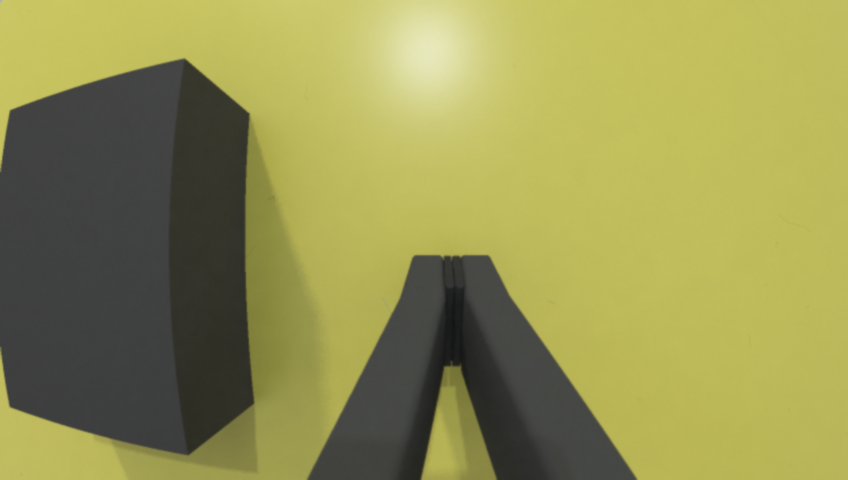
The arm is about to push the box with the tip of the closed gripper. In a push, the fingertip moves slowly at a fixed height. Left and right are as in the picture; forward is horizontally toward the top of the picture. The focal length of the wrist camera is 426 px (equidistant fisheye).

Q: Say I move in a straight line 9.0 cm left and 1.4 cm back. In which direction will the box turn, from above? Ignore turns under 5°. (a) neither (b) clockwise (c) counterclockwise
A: b
